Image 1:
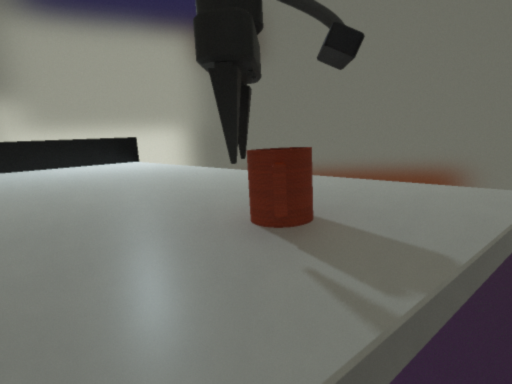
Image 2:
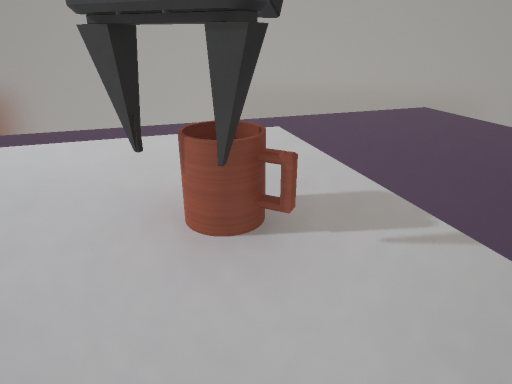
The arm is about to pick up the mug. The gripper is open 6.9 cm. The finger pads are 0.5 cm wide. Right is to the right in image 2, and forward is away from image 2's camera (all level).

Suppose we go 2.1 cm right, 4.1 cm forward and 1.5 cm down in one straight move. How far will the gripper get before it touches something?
About 1.9 cm
